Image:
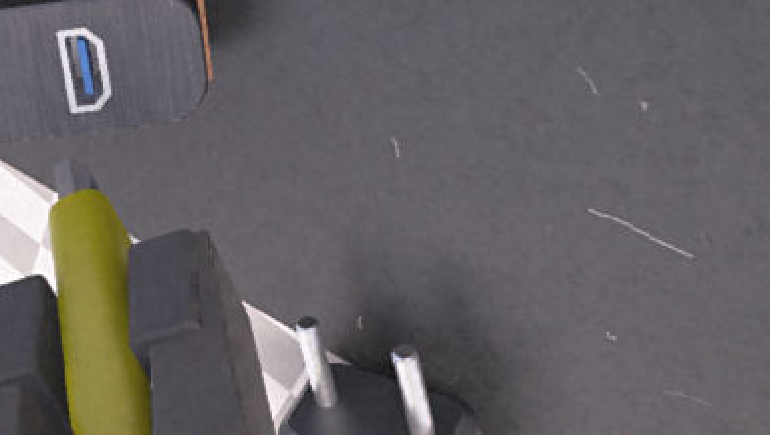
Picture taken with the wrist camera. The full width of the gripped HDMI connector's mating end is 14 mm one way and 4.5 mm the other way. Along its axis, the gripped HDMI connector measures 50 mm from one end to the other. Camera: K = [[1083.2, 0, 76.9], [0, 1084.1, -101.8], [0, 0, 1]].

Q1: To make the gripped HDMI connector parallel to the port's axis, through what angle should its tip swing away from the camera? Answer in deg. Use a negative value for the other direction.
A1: -1

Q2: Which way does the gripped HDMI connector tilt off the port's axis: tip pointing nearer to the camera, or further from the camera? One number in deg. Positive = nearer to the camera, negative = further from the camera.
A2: -1

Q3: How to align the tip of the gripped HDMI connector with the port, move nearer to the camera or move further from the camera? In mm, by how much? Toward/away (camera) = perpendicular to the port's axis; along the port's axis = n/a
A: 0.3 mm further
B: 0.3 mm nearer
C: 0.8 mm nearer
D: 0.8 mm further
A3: C

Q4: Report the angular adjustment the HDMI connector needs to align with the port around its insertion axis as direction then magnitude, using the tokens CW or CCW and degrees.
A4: CW 15

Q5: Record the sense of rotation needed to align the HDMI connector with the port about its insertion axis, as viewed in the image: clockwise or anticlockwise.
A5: clockwise

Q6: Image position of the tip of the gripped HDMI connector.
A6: (85, 192)

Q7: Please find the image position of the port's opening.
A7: (85, 70)

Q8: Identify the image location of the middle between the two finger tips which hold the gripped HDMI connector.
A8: (113, 309)

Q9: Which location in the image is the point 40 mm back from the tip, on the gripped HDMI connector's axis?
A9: (123, 415)

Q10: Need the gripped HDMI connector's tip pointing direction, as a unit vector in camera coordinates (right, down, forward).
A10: [-0.10, -0.39, 0.91]

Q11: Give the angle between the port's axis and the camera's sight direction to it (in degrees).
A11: 34°

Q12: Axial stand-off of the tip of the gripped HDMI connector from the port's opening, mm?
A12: 31.0 mm

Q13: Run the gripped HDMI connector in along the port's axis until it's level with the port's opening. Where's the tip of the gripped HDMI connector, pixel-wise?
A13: (85, 74)
